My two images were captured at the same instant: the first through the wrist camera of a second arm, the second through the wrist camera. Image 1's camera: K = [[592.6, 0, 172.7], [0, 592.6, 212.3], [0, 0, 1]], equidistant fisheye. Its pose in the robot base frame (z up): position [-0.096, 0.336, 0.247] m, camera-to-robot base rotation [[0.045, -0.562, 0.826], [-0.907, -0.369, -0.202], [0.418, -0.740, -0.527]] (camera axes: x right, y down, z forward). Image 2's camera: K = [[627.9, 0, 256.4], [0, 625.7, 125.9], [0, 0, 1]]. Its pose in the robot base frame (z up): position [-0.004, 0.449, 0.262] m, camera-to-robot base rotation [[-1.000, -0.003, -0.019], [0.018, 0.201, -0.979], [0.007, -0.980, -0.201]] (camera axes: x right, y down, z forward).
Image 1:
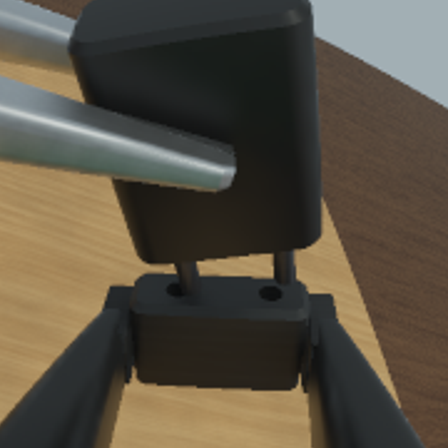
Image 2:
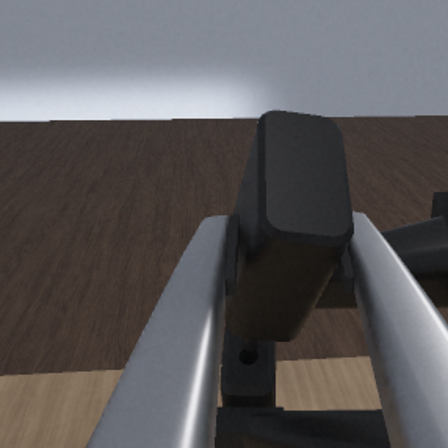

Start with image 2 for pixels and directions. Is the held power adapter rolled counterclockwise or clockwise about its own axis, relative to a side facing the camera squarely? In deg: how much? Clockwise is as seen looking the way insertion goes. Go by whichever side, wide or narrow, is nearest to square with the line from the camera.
19 degrees counterclockwise
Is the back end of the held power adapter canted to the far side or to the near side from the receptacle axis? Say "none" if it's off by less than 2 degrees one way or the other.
near side
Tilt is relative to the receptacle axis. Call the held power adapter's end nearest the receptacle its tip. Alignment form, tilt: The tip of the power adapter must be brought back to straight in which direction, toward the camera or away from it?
The tip must be brought back 10° toward the camera.
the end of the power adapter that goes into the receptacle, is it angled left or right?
left
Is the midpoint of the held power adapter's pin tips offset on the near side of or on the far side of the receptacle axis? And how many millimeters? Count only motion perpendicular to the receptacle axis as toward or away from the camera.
2.8 mm to the far side
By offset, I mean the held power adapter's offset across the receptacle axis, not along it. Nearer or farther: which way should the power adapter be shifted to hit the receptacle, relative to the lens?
Nearer
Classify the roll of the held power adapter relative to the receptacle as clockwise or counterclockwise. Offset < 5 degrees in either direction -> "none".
none
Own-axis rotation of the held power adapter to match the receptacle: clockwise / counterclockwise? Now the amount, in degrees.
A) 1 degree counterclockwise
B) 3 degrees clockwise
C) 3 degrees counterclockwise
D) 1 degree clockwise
B
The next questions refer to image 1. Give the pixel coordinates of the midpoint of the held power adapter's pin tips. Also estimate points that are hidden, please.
[238, 283]
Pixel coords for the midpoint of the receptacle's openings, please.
[224, 291]
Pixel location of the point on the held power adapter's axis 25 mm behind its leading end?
[222, 192]
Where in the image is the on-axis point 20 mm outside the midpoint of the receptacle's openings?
[227, 207]
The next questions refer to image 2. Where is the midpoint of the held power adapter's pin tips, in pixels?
[250, 310]
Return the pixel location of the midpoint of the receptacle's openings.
[250, 323]
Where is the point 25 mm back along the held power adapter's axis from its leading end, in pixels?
[269, 261]
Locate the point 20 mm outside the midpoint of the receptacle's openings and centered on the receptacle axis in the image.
[247, 275]
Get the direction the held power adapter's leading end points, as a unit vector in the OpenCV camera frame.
[-0.18, 0.67, 0.72]
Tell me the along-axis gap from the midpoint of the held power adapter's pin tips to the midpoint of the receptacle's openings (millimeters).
2.1
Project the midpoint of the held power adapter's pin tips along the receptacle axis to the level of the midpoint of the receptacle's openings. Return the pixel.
[250, 314]
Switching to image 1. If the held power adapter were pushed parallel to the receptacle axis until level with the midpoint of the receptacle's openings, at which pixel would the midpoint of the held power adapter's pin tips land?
[238, 292]
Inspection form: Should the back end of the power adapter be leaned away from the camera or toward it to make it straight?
The back end should be leaned 13° away from the camera.
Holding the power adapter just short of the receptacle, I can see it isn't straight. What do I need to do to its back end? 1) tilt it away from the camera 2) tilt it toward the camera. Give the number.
1
